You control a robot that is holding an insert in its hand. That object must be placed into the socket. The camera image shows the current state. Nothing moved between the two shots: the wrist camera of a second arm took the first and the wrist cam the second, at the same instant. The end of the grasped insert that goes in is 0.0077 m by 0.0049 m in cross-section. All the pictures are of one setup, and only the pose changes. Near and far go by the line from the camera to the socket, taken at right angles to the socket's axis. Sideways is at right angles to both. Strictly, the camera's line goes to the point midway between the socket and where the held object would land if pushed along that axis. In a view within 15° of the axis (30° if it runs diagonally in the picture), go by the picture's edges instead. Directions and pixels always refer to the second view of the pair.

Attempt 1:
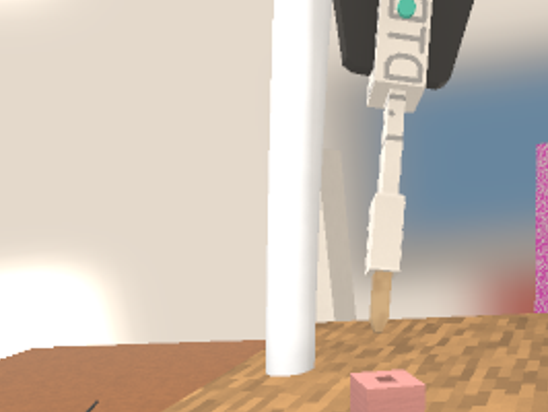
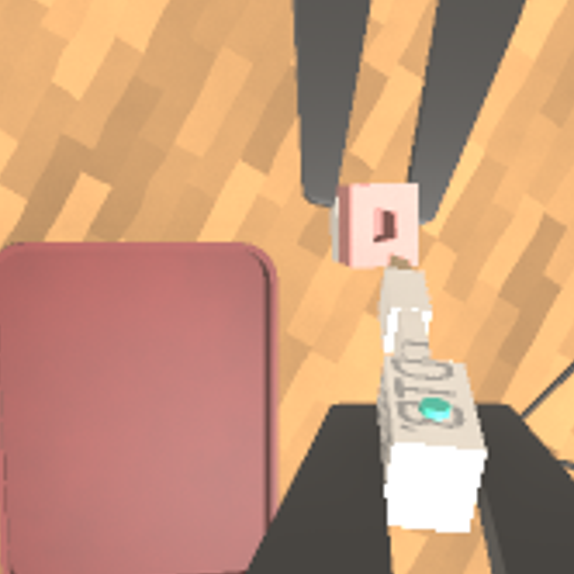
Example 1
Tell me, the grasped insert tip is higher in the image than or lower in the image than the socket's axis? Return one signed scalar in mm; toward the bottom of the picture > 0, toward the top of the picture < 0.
8.8
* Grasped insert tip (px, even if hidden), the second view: (396, 264)

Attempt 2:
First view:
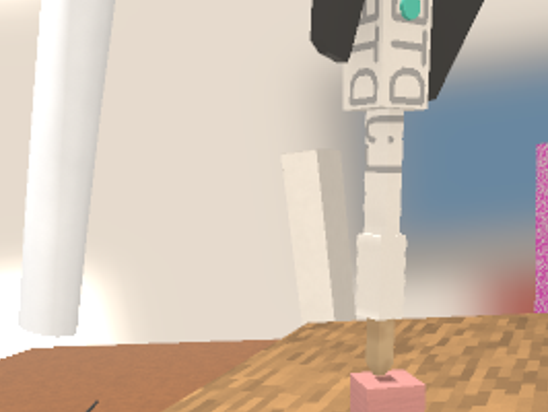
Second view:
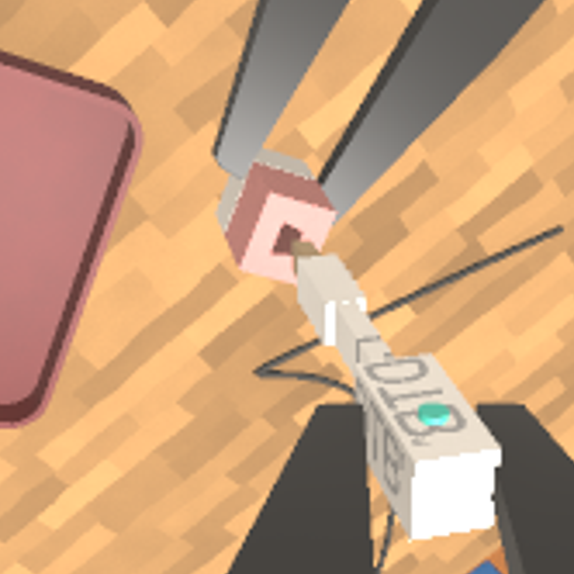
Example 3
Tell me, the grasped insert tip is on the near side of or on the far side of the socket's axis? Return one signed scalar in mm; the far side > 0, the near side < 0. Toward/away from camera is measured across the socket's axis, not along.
2.0
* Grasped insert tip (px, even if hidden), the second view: (297, 247)

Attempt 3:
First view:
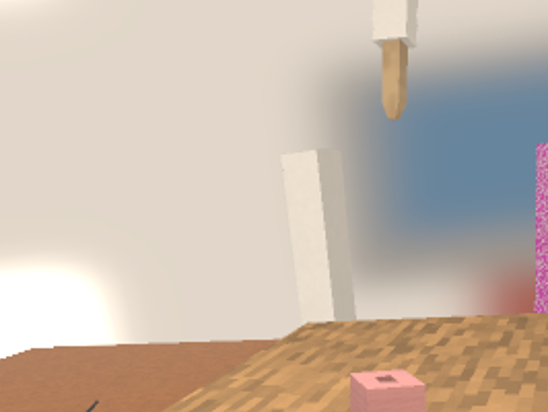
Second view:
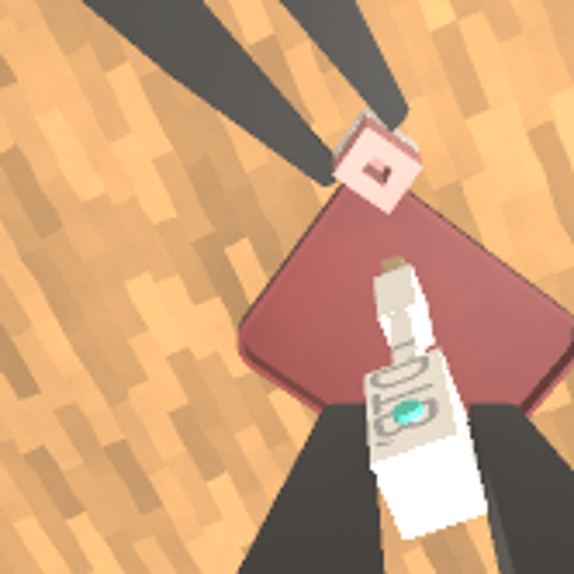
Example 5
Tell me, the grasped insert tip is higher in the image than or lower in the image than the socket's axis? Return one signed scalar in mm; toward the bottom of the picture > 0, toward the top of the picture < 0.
5.5
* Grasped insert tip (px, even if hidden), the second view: (395, 264)
